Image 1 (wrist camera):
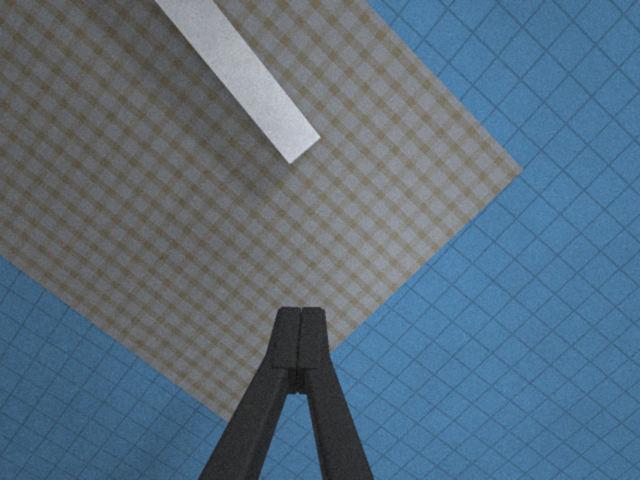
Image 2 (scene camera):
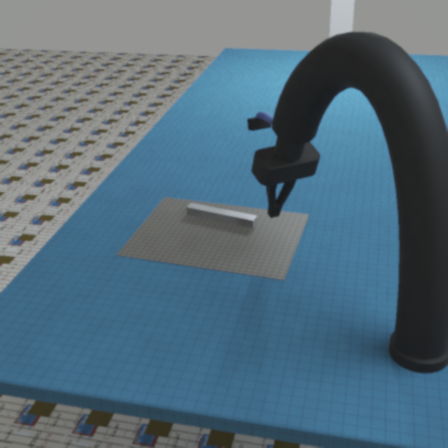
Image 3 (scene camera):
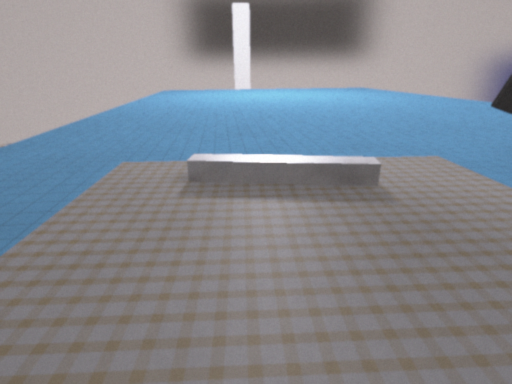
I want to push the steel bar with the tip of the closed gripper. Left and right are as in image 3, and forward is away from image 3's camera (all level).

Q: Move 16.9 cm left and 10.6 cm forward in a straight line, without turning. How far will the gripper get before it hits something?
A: All the way
